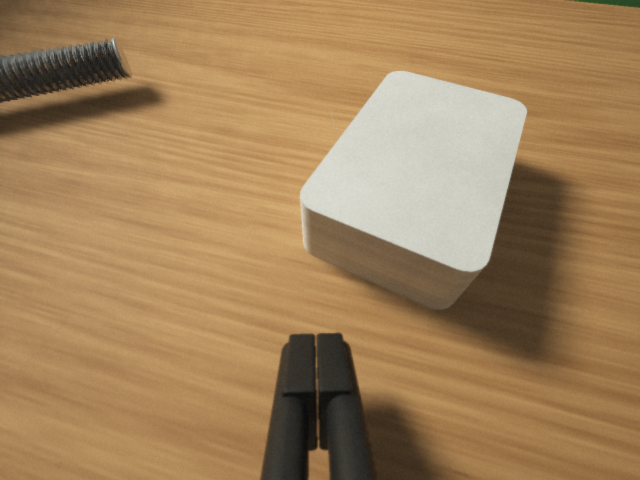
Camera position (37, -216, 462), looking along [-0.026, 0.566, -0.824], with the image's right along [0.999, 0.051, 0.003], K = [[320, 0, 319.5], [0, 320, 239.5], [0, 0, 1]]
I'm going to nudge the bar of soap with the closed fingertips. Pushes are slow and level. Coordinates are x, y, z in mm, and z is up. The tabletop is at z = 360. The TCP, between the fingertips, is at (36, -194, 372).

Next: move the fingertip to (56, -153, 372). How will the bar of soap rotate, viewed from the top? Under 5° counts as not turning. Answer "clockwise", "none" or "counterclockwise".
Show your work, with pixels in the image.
The push goes from (316, 357) to (382, 239).
In the image, it goes mostly up.
The center of mass is at (416, 173).
The push's line passes through the center of mass.
Pushing up, through the center of mass, slides it with almost no turn.
Answer: none
